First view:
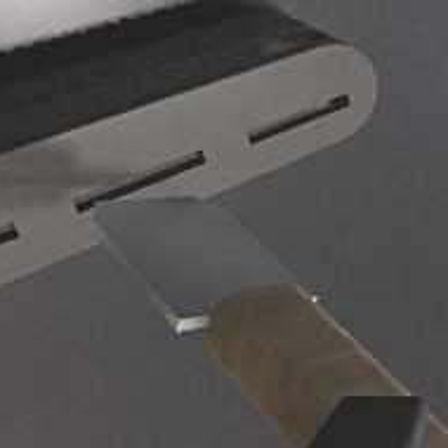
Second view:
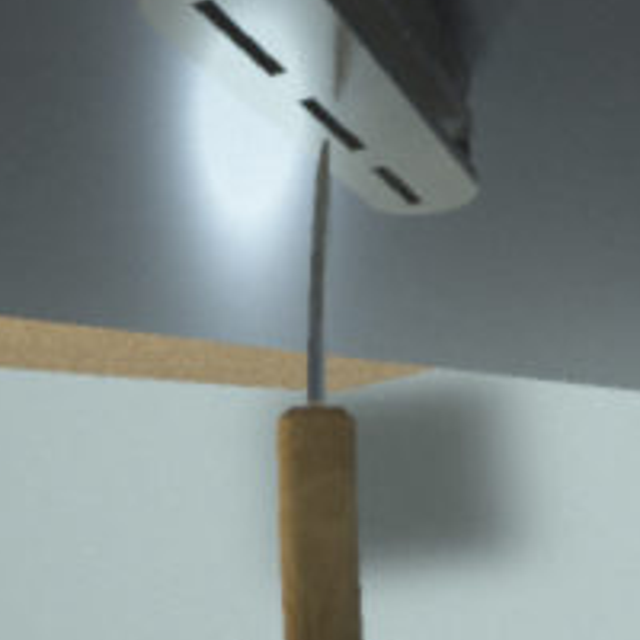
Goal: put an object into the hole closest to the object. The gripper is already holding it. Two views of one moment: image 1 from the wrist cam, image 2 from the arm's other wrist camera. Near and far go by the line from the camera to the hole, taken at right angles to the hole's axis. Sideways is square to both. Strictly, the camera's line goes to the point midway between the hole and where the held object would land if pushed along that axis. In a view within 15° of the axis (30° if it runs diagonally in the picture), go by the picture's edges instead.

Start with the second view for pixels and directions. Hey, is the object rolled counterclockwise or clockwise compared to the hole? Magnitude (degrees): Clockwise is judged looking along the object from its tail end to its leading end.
24° clockwise

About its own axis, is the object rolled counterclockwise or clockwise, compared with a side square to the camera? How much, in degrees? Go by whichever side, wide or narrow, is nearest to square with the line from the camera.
3° counterclockwise

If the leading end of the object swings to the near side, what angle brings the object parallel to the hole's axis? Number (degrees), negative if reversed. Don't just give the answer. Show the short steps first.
If it were straight, the object would be seen about 66° from end-on
It's seen about 65° from end-on
Its tail end leans 66 - 65 = 1° to the near side, so its leading end points to the far side
Answer: 1

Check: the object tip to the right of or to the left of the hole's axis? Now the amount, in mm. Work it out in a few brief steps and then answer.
Leading end at (326, 160), hole at (334, 126)
Gap along the axis ≈ 8.3 mm
Pushed straight in, it lands at (326, 120)
Its miss has a component of 7.7 px left
Scale that way ≈ 5.19 px/mm
Offset = 7.7 / 5.19 = 1.5 mm
Answer: 1.5 mm left

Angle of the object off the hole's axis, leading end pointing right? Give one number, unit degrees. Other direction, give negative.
5

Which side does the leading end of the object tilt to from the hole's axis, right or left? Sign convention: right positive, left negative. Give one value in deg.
5

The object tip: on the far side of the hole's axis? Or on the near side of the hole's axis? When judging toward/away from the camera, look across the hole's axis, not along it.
Near side

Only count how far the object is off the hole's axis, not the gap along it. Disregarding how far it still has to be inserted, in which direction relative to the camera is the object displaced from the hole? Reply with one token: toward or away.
toward
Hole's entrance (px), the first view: (142, 180)
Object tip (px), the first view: (145, 201)
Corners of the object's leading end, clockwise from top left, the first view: (95, 201), (191, 196), (190, 200), (94, 206)
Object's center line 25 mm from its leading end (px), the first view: (198, 257)
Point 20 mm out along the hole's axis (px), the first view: (186, 214)
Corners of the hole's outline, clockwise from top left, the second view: (296, 101), (314, 96), (368, 148), (351, 152)
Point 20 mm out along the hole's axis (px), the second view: (336, 223)
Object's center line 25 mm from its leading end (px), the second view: (319, 289)
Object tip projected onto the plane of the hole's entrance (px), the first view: (127, 187)

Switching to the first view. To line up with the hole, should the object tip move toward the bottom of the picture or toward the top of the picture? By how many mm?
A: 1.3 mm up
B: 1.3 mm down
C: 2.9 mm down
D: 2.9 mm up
D

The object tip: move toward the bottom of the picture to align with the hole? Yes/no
No
